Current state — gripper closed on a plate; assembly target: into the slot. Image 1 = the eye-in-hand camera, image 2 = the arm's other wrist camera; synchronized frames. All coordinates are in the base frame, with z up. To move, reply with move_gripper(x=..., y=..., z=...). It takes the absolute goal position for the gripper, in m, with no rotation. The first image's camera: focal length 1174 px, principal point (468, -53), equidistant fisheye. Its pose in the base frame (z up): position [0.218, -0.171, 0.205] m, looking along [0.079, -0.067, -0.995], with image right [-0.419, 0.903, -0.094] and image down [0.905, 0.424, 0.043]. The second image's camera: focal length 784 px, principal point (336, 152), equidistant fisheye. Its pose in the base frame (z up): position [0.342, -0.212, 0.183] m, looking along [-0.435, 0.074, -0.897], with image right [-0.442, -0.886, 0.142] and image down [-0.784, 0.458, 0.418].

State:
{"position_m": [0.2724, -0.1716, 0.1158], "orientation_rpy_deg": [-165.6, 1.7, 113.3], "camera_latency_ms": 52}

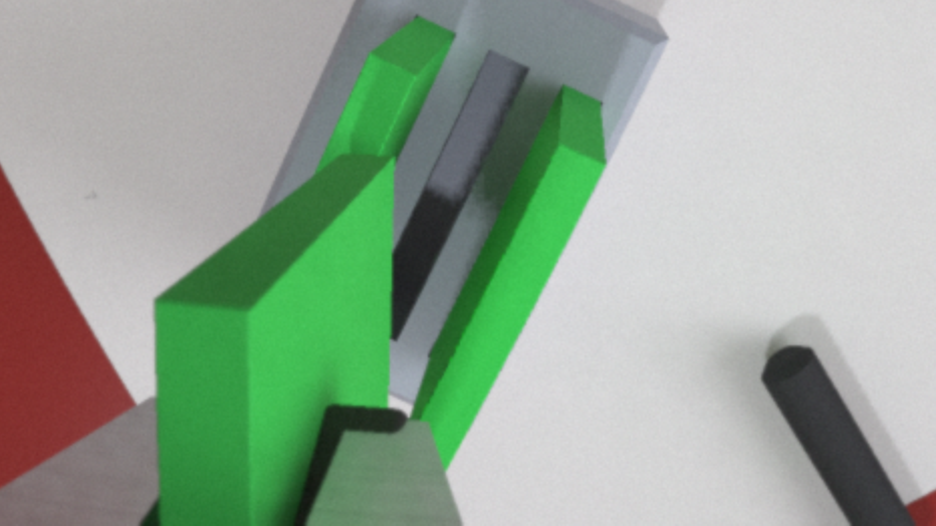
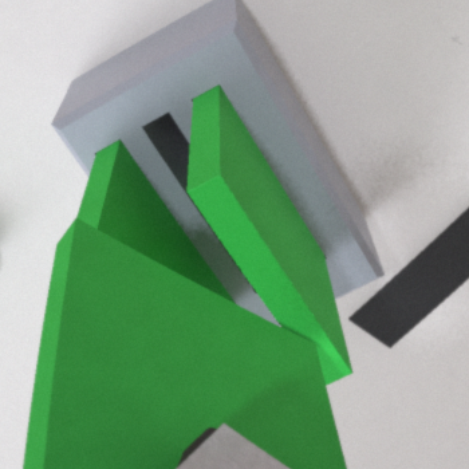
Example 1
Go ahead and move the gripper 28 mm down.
move_gripper(x=0.2724, y=-0.1716, z=0.0878)
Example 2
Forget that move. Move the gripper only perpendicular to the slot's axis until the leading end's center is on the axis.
move_gripper(x=0.2639, y=-0.1710, z=0.1158)
